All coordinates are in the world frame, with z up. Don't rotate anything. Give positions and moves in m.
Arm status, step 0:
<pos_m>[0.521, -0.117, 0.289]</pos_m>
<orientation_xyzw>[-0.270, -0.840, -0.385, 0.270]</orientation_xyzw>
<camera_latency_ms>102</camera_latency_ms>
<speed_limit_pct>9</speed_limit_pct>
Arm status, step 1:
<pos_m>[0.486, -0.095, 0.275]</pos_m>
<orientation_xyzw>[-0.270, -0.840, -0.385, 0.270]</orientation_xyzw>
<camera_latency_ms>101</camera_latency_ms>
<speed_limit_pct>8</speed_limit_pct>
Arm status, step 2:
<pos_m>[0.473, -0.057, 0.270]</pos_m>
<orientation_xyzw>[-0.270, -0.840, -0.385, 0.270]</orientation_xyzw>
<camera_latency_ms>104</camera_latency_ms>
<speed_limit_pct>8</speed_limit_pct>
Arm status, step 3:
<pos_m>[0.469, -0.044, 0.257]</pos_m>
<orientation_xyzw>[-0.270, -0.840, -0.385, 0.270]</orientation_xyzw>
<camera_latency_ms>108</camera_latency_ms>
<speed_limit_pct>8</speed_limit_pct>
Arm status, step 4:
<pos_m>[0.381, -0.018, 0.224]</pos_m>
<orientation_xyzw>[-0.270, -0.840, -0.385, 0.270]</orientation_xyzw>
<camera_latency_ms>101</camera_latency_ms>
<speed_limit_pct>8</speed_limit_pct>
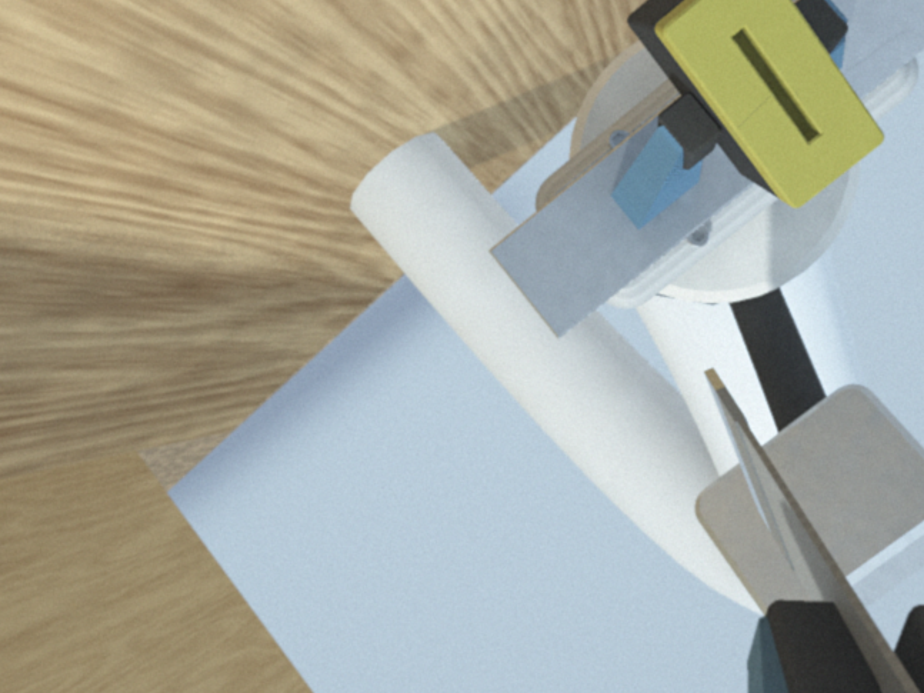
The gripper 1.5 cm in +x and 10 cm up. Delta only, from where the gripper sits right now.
[0.015, 0.000, 0.100]
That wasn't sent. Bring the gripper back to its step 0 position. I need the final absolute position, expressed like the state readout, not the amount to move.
[0.521, -0.117, 0.289]
